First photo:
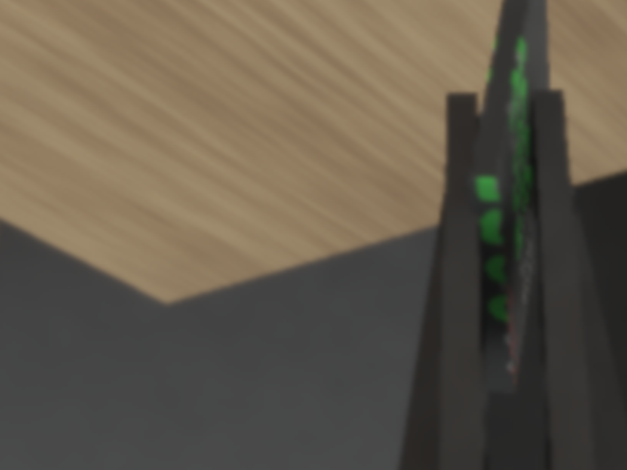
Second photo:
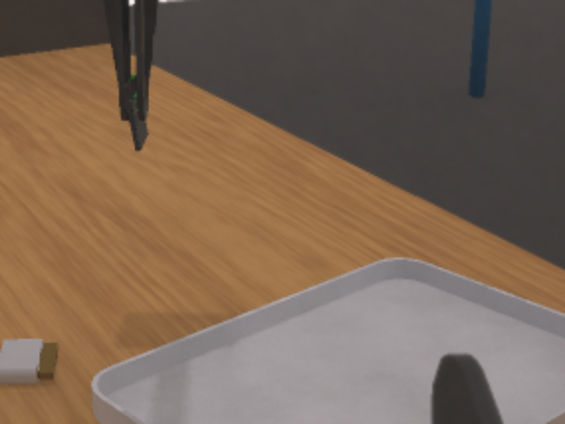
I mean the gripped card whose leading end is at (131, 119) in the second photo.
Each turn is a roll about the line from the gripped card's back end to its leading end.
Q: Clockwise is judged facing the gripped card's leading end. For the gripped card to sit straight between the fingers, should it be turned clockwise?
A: Yes
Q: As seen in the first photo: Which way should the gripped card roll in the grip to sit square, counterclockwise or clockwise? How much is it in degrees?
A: Counterclockwise, 10°
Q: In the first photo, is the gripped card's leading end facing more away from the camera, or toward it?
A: Away
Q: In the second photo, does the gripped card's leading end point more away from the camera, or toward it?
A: Toward
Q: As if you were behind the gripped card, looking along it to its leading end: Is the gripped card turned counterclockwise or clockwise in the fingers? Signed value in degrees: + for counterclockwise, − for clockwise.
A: -10
